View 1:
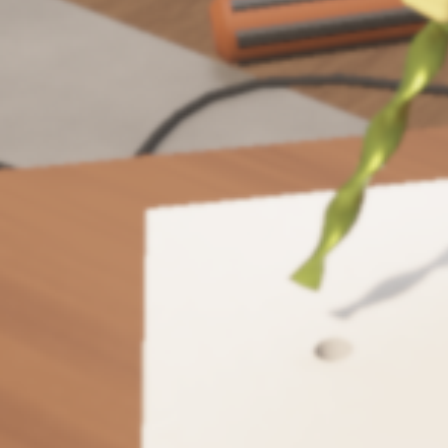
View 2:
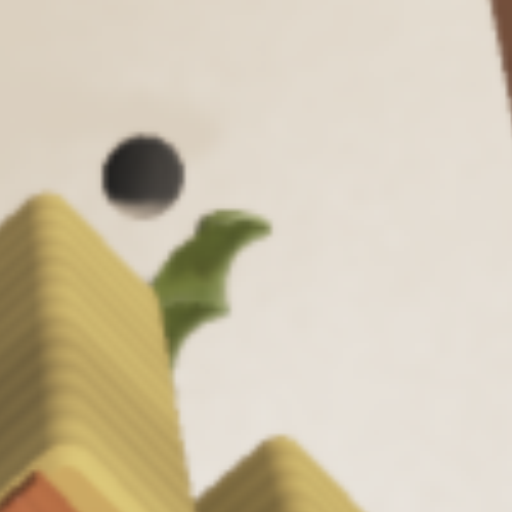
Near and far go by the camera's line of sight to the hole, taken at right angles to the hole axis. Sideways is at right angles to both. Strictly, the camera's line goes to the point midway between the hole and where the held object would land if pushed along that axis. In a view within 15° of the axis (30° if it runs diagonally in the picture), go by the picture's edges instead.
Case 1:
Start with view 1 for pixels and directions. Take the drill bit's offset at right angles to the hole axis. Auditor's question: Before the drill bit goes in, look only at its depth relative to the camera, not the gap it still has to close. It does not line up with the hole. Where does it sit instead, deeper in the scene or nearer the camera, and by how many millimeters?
Deeper in the scene, 2.2 mm
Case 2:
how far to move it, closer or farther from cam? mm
closer, 2.2 mm
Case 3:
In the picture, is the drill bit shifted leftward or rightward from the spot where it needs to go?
It's shifted leftward.
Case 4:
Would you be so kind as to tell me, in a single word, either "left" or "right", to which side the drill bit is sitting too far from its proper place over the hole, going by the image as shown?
left
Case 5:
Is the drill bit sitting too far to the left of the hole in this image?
Yes
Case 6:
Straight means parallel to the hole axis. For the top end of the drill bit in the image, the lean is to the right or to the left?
right
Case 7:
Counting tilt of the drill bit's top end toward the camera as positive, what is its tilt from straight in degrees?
-10°
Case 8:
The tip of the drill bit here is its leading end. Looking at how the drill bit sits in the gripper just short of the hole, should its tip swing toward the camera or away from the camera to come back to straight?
Its tip should swing 10° away from the camera.
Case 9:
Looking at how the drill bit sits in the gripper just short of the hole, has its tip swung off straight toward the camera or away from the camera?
Its tip has swung 10° toward the camera.
